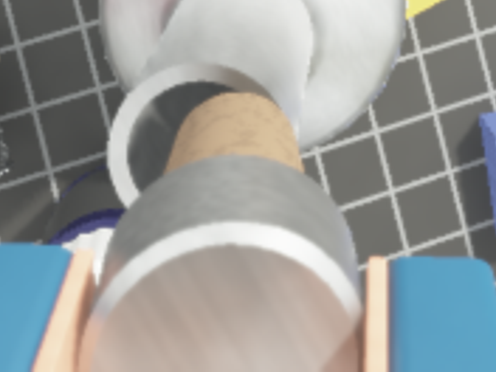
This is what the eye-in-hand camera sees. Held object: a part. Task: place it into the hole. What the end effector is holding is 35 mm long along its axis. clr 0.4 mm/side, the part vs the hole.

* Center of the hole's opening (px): (200, 153)
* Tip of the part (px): (235, 152)
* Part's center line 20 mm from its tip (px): (231, 257)
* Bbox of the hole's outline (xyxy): [127, 81, 273, 225]
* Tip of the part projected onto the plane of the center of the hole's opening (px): (239, 137)
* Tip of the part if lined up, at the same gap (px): (195, 168)

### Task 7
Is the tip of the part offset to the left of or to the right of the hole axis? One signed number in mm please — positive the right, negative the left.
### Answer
3.6

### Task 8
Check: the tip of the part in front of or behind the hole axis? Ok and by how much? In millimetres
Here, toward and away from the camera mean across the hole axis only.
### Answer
3.0 mm in front

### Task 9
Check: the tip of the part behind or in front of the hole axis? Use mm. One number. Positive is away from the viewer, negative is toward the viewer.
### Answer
-3.0
